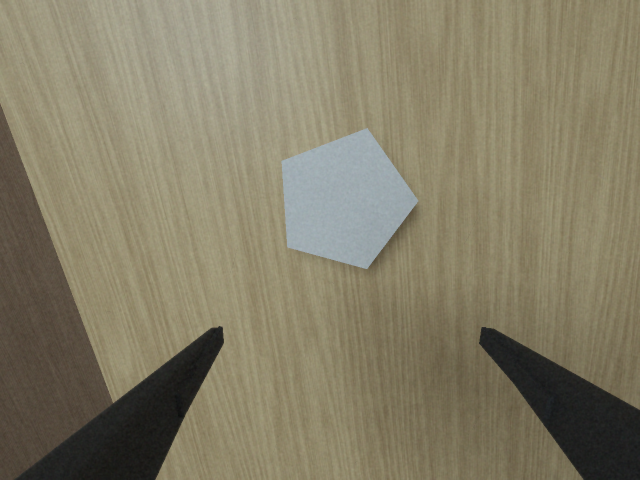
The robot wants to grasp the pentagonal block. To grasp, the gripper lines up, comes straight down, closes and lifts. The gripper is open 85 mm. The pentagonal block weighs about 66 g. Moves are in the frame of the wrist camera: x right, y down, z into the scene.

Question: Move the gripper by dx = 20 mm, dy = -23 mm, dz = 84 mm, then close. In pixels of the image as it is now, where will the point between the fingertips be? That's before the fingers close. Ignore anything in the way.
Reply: [370, 253]

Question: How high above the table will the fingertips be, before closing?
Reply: 9 mm

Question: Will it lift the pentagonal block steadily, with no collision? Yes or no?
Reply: No

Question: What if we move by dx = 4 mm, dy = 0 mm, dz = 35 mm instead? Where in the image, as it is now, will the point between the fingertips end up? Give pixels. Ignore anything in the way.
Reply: [352, 309]

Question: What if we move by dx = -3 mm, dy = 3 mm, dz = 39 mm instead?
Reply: [336, 315]
